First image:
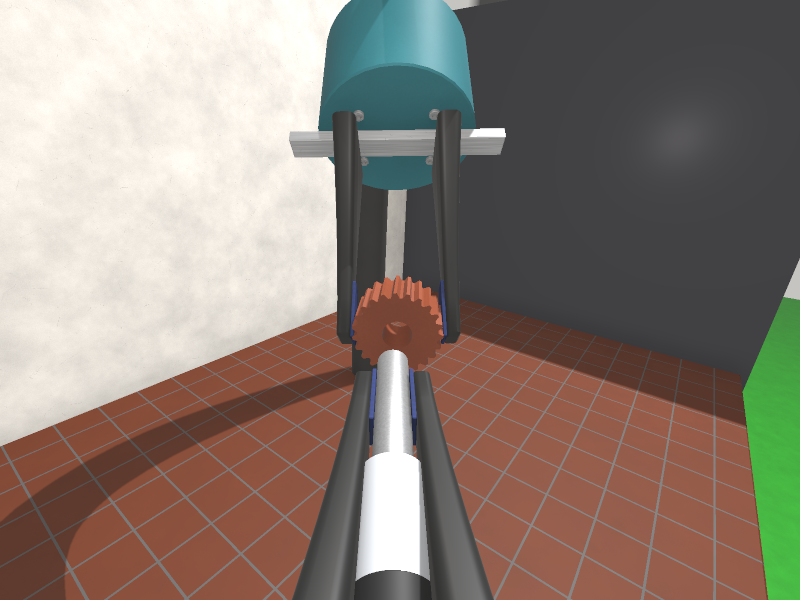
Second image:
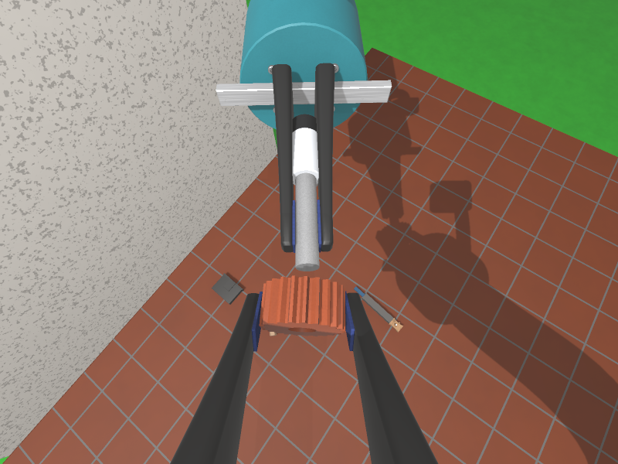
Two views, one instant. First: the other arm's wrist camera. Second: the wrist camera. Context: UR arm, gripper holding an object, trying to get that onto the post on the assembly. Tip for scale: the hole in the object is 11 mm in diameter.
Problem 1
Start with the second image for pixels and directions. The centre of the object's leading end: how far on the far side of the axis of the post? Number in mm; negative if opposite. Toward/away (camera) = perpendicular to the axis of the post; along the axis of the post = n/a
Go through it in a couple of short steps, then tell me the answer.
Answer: The second image: leading end at (304,288), post at (307,267)
The first image: leading end at (397,335), post at (392,362)
Let g be the gap along the axis, d the offset away from the second image's camera, and s the offset to the right in the second image
s ≈ -1.6 mm
In the second image it looks 8.4 mm out along the axis: 0.94 g + 0.33 d = 8.4
In the first image it looks 9.8 mm out along the axis: 0.56 g - 0.83 d = 9.8
Solving: g = 10.6 mm, d = -4.7 mm
Answer: -4.7
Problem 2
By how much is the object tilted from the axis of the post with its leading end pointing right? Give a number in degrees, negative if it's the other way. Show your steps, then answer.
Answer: Leading end at (304,288)
10 mm back along its center line: (302,313)
If it were straight, that would be at (304,313)
The difference has a component of 1.7 px left
At about 2.56 px/mm, that's 1.7 / 2.56 = 0.7 mm
Its rear end leans asin(0.7 / 10) = 4° that way, so its leading end points right
Answer: +4
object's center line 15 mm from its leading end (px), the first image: (399,315)
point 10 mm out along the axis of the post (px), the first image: (392,346)
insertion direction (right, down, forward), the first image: [0.00, 0.44, -0.90]
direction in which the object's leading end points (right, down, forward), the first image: [-0.07, 0.44, -0.90]
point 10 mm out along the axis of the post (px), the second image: (308,290)
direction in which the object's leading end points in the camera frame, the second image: [0.05, -0.90, 0.43]
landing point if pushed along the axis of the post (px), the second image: (303,263)
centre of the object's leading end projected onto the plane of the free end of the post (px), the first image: (397,351)
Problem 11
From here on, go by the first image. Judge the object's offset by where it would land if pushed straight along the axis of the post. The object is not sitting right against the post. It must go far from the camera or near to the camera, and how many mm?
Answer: Far from the camera, by 4.6 mm.
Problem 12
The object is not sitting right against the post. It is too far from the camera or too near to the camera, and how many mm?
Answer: Too near to the camera, by 4.6 mm.
